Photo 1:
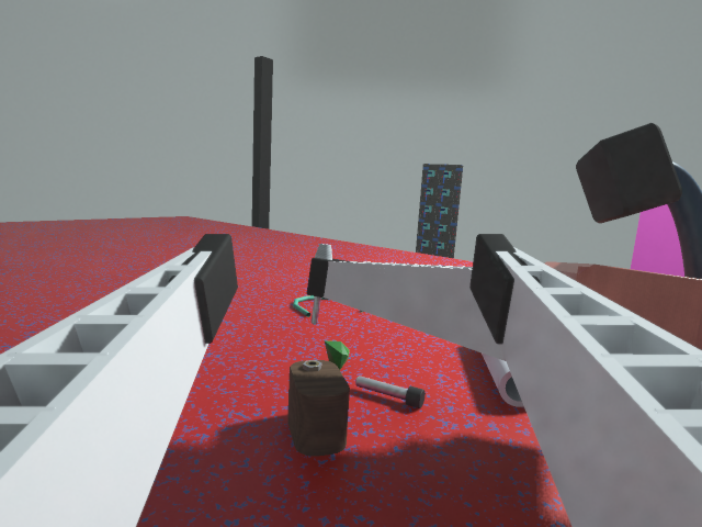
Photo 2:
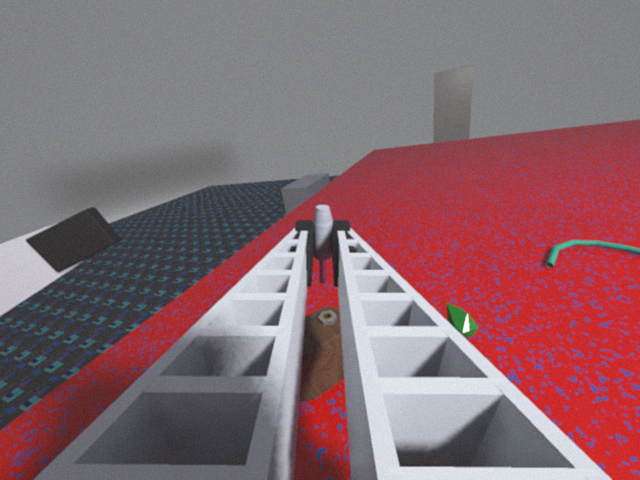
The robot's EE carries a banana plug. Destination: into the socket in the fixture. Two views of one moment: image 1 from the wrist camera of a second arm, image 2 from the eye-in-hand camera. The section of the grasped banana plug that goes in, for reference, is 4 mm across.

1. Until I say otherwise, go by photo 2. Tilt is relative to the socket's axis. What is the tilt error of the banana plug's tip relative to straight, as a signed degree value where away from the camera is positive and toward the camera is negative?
+4°
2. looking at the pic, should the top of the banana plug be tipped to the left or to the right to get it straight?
left
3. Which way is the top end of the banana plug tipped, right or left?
It's tipped right.
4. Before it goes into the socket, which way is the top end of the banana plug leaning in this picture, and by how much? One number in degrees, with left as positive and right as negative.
-8°
